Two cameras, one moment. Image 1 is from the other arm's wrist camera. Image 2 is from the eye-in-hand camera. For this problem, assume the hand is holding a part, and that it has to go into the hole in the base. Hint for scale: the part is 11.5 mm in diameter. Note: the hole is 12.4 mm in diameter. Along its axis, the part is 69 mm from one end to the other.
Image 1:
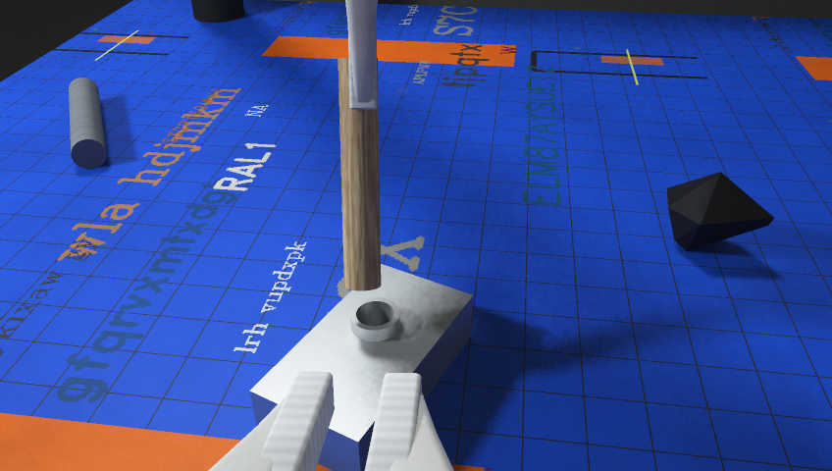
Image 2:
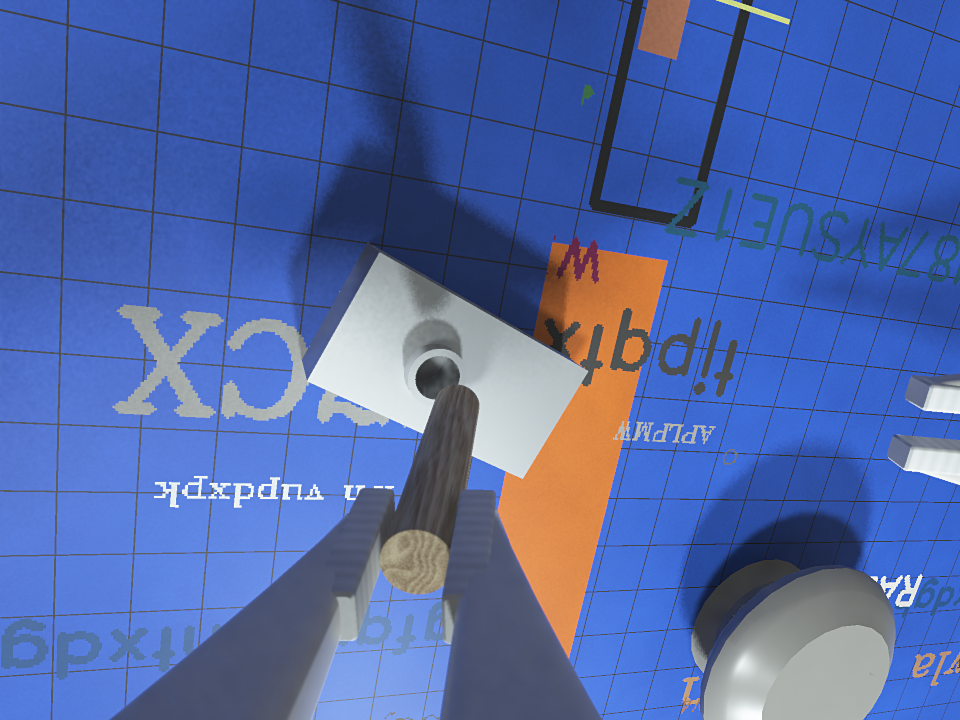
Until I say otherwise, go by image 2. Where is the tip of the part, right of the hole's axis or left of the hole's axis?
right

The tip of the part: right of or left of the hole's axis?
right

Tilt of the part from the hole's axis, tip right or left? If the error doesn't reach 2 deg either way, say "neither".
right

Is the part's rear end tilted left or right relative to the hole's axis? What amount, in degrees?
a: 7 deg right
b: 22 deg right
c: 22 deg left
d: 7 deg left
c

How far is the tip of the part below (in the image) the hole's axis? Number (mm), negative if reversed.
3

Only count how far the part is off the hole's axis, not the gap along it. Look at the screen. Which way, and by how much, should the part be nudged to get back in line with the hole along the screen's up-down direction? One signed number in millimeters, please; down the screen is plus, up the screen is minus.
-3 mm
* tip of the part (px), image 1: [362, 285]
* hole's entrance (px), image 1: [375, 313]
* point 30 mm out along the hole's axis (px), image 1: [371, 237]
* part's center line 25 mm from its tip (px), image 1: [360, 206]
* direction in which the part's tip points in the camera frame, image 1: [0.00, 0.97, 0.22]
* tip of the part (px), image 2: [456, 405]
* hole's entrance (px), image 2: [437, 377]
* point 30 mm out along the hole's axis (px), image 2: [471, 419]
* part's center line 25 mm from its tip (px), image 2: [446, 446]
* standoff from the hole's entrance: 13 mm
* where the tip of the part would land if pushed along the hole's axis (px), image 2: [443, 389]
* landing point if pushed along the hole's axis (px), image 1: [364, 316]

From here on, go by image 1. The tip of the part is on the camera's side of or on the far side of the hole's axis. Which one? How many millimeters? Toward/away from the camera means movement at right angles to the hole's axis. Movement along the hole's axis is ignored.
1 mm to the camera's side

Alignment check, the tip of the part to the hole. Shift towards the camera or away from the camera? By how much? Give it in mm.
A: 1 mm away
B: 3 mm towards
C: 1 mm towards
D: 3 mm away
A
